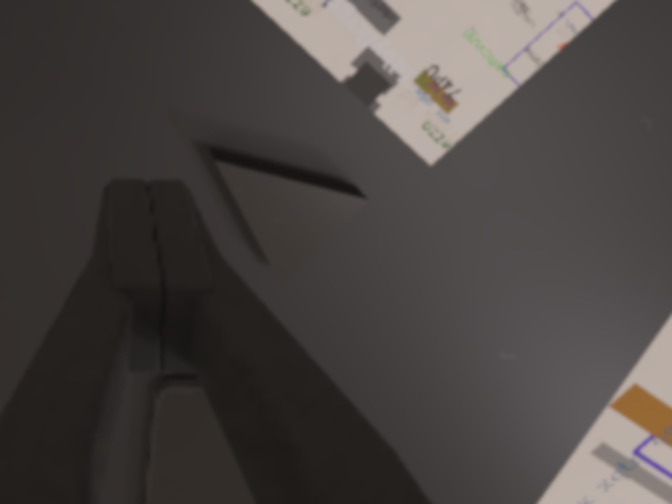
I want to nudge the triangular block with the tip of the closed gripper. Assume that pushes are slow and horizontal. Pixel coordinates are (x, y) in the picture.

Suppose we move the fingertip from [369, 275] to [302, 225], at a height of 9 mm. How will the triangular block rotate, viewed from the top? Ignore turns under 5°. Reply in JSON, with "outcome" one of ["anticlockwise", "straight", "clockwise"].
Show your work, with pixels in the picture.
In the picture, it goes mostly left.
The center of mass is at [284, 209].
The push's line passes through the center of mass.
Pushing left, through the center of mass, slides it with almost no turn.
Answer: {"outcome": "straight"}
